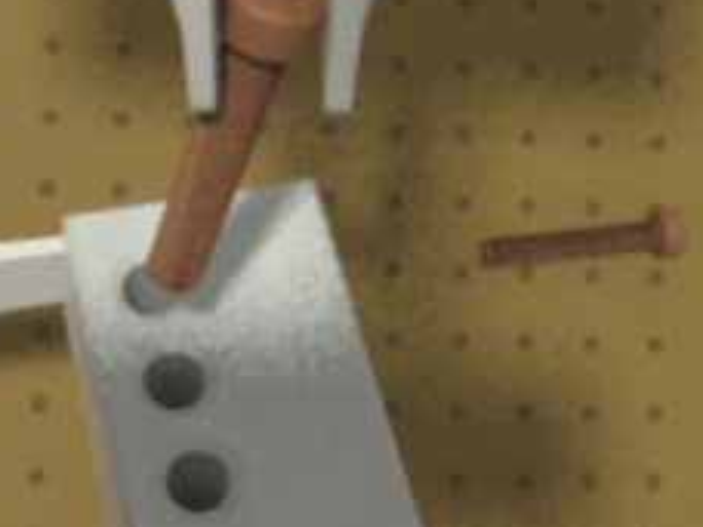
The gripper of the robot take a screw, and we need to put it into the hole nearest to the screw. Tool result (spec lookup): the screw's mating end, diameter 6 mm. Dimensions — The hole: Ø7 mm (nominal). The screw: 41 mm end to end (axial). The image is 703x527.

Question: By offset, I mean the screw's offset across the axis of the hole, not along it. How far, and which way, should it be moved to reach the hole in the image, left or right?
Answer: 1.4 mm right

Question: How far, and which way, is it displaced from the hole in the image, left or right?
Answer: 1.4 mm left

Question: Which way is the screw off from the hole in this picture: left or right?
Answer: left

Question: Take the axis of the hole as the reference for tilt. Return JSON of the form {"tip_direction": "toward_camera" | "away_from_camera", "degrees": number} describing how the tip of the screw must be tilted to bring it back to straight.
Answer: {"tip_direction": "away_from_camera", "degrees": 7.3}

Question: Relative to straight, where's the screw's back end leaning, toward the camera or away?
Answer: It's leaning away from the camera.

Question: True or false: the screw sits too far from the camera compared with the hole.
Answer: True

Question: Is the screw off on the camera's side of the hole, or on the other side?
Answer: the other side

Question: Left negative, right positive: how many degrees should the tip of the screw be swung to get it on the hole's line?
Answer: 8.7°

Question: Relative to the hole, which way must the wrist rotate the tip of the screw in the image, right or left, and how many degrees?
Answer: Right, 8.7 degrees

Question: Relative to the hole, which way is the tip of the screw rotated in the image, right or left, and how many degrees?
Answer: Left, 8.7 degrees
